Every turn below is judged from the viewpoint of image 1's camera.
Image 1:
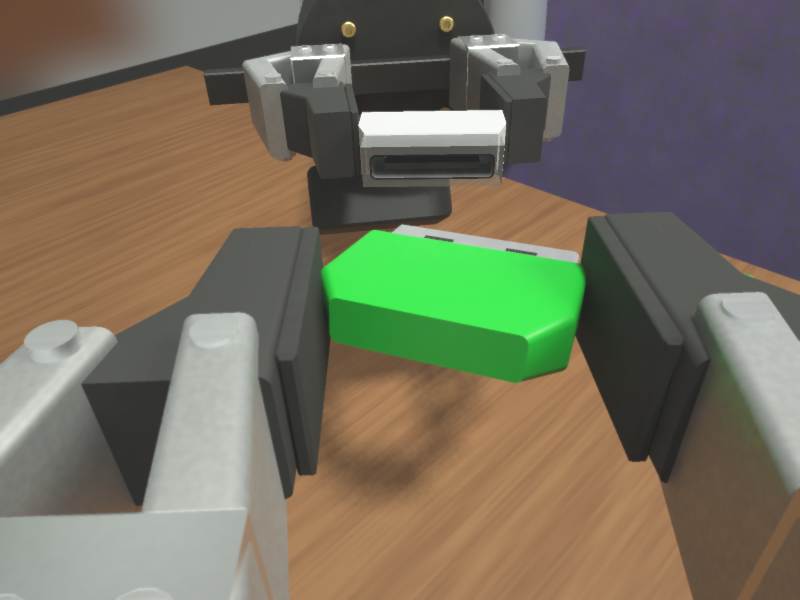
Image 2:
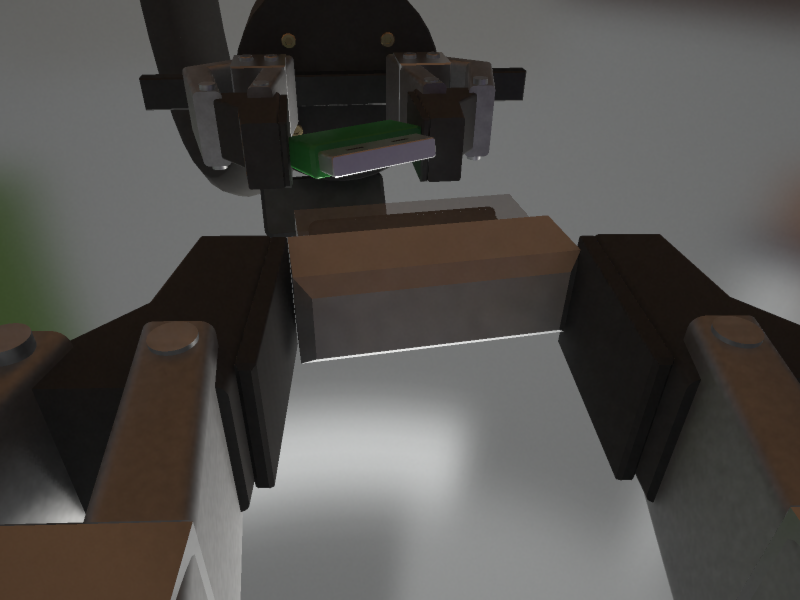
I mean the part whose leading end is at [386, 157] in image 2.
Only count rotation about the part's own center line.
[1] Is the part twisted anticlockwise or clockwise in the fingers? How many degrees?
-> 4.1° clockwise
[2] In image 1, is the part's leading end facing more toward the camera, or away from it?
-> away
